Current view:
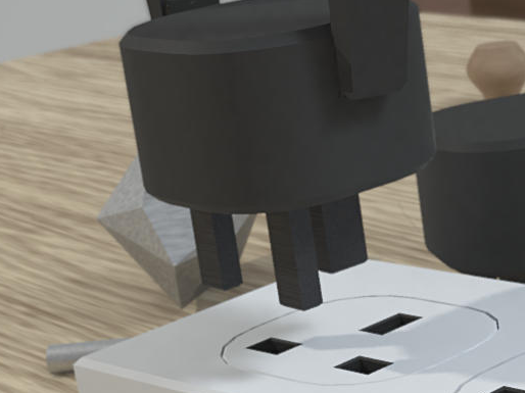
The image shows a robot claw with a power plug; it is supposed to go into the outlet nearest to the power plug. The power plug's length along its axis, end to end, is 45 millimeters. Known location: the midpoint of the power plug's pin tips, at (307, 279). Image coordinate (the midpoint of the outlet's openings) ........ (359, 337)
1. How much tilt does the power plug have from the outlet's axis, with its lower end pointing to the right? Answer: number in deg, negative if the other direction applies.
0

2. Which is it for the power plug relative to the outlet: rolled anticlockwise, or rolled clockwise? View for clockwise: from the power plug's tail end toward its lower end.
clockwise

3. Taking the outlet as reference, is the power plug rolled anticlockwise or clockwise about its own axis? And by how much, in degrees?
5° clockwise

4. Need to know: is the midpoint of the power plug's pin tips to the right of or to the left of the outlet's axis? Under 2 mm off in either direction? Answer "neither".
left

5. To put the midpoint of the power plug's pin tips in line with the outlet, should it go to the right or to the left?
right

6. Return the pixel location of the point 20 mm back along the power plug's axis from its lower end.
(290, 163)

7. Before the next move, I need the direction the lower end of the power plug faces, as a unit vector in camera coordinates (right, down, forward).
[0.11, 0.95, 0.29]

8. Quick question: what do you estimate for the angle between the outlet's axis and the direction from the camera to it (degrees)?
72

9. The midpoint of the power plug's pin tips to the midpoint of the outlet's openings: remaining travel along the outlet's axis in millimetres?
11.2 mm

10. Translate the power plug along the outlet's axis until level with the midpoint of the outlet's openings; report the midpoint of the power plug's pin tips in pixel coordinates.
(317, 342)

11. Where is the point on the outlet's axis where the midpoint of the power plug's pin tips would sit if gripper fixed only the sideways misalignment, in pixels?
(350, 274)
